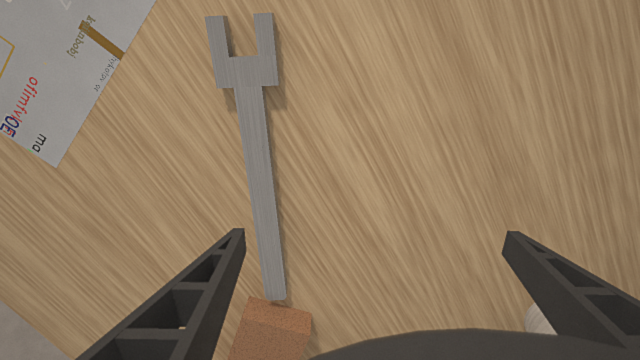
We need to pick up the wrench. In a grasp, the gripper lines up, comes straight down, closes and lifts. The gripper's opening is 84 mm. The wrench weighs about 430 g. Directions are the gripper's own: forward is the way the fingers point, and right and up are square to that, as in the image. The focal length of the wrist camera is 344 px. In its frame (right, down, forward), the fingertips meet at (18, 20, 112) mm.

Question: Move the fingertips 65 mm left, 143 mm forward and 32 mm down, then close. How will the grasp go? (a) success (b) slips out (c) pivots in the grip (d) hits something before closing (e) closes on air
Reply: a
